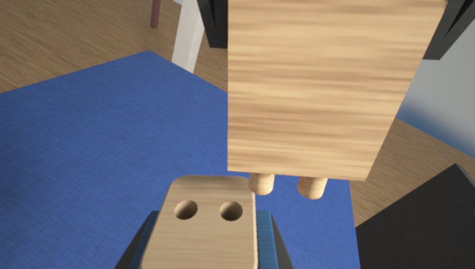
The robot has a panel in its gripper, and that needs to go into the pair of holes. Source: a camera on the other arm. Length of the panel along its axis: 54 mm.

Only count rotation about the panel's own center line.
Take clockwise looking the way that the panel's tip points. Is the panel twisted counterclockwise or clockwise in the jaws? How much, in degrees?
counterclockwise, 3°
